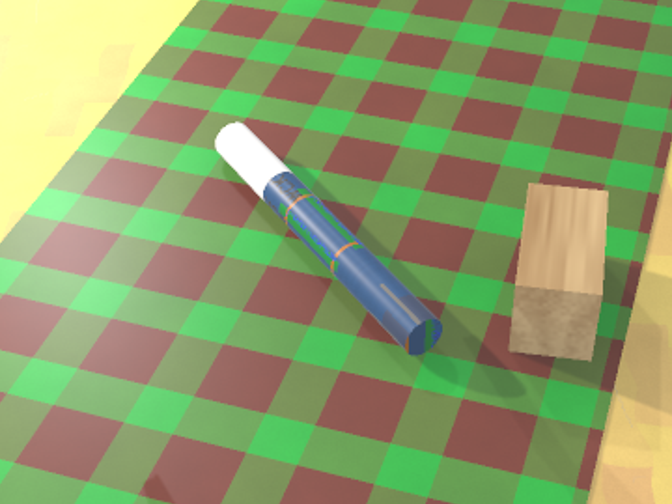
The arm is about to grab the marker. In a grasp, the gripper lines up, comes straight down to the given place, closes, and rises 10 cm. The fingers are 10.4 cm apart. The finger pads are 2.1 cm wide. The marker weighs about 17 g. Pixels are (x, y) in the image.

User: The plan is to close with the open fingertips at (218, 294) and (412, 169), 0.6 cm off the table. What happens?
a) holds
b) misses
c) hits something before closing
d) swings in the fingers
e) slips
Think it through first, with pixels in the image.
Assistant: Way in: clear.
The fingers overlap it by 1.0 cm from their tips.
Width at the pads: 2.0 cm
Once gripped, the pads press on it head-on.
Weight: about 17 g
Center of mass: (319, 229), 0.2 cm horizontally from the middle of where it's gripped
The pads can hold that.
Answer: a
